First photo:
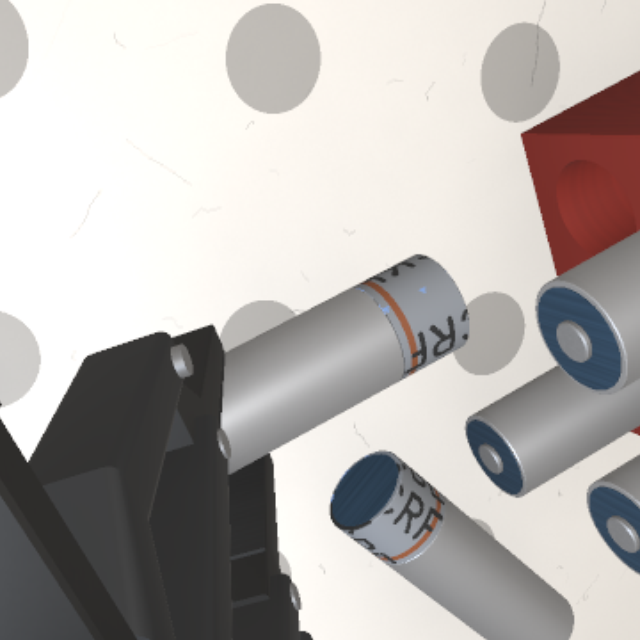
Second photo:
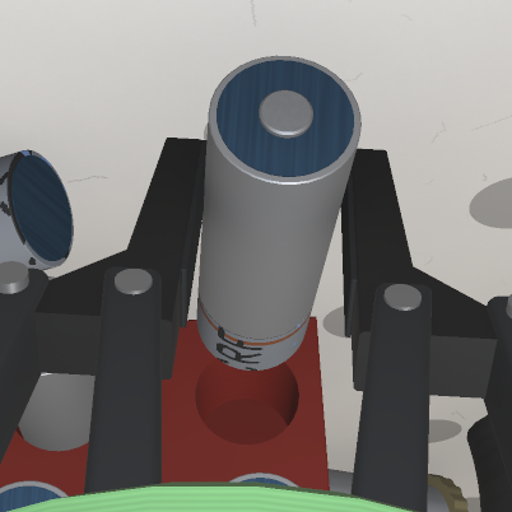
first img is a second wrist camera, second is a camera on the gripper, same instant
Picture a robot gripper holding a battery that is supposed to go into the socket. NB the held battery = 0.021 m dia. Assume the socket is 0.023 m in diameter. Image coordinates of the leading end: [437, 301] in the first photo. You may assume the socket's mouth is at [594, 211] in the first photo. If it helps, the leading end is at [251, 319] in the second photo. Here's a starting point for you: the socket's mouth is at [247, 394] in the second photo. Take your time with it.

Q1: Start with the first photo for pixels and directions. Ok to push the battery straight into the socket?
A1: Not yet. Swing the battery's back end 3 degrees away from the camera, pivoting on its leading end. Shift the battery 1 mm away from the camera. Then guide it straight in.
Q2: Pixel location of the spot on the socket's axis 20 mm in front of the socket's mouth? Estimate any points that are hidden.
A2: [516, 254]
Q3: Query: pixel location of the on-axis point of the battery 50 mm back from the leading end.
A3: [224, 414]
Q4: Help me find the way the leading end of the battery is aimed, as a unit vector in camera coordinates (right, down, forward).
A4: [0.86, -0.46, 0.20]
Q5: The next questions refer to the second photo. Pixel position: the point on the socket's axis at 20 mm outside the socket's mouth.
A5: [249, 358]
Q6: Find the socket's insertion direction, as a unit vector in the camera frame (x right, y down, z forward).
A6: [-0.04, 0.53, 0.85]
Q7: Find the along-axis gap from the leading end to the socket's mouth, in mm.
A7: 41 mm
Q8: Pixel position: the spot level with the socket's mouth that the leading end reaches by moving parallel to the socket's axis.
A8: [247, 399]
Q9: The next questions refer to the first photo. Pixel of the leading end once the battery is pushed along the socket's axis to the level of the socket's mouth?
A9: [598, 212]
